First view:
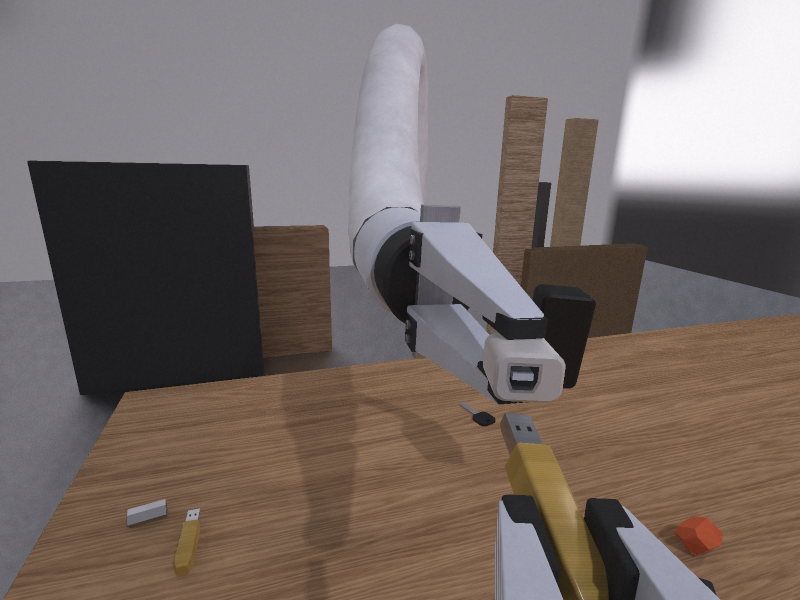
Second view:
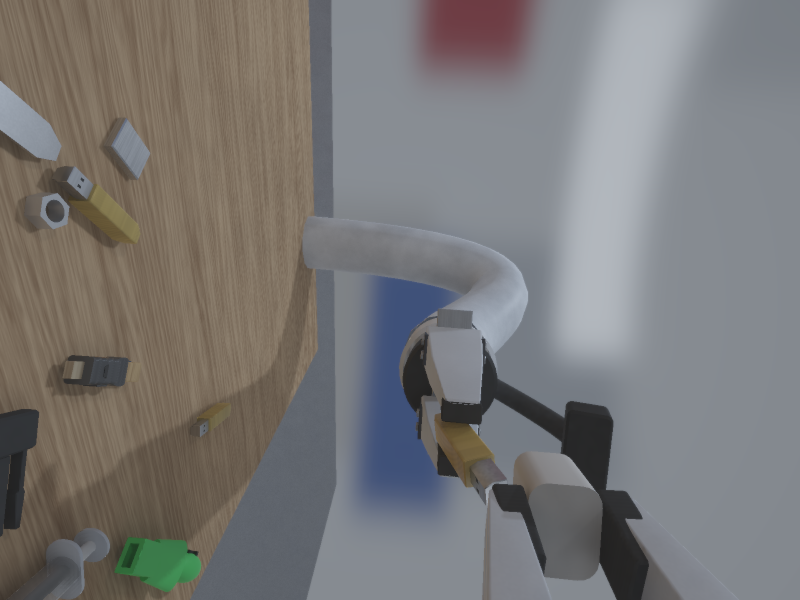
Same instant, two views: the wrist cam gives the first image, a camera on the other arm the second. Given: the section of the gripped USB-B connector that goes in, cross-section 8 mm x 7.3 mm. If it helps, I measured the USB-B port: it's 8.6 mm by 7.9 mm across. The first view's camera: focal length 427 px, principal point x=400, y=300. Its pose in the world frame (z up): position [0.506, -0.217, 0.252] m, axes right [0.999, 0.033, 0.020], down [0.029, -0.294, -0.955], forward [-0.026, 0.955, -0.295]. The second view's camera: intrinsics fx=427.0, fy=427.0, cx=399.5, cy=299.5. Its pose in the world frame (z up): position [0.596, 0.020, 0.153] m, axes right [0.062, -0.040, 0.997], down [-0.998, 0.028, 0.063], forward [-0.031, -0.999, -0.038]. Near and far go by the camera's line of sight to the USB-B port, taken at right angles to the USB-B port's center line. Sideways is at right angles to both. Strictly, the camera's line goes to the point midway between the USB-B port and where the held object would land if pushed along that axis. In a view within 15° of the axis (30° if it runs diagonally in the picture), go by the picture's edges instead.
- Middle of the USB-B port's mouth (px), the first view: x=523, y=378
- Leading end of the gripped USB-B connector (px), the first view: x=512, y=421
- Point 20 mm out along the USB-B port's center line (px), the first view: x=542, y=410
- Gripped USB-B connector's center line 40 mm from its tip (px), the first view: x=569, y=562
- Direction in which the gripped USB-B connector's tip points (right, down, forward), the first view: [-0.09, -0.54, 0.84]
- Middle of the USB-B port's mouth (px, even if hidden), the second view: x=542, y=496
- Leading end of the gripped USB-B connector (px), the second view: x=496, y=494
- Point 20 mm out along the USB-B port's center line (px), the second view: x=528, y=466
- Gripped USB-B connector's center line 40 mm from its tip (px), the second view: x=451, y=430
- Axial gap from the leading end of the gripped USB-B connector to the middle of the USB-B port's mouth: 6 mm
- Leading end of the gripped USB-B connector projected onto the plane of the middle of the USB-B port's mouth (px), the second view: x=499, y=505
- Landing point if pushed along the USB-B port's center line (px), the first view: x=508, y=411
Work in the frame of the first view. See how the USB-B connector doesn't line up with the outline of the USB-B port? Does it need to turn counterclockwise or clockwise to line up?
counterclockwise
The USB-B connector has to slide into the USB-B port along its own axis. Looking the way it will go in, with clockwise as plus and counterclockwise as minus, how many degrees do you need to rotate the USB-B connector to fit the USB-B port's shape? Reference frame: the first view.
-10°
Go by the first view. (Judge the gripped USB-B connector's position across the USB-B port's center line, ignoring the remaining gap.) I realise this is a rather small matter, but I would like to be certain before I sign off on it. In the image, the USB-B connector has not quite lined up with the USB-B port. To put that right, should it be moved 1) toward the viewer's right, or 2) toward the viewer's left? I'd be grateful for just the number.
1
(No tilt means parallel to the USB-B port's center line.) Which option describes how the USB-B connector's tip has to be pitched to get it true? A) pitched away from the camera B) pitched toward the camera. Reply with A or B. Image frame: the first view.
A
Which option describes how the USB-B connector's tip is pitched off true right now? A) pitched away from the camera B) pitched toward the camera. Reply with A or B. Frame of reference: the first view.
B
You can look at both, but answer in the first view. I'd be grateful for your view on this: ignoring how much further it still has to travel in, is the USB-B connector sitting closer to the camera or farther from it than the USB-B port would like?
farther
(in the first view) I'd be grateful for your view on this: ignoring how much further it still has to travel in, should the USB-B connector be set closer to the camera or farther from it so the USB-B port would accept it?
closer
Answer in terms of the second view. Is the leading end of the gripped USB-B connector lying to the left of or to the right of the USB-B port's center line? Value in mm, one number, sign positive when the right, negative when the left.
-12
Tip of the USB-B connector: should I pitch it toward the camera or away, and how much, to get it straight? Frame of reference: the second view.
Toward, 15°
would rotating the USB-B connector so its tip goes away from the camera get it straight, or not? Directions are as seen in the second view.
no
